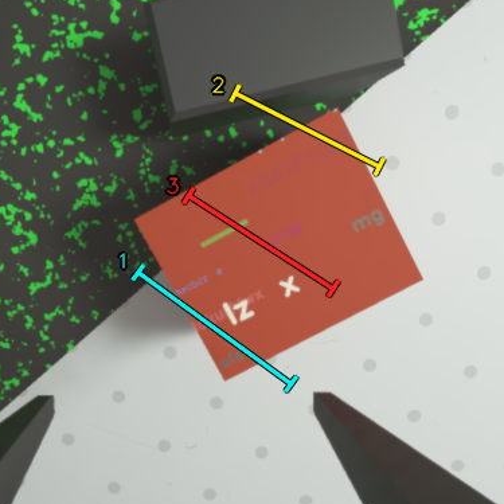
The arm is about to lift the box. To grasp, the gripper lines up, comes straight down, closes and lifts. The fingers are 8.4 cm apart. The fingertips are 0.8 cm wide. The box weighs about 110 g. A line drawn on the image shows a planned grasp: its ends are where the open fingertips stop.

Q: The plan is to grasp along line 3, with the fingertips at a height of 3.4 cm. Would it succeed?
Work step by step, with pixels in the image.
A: Open fingertips: (188, 195) and (333, 288)
Way in: a finger hits the box at (371, 303).
Answer: No.
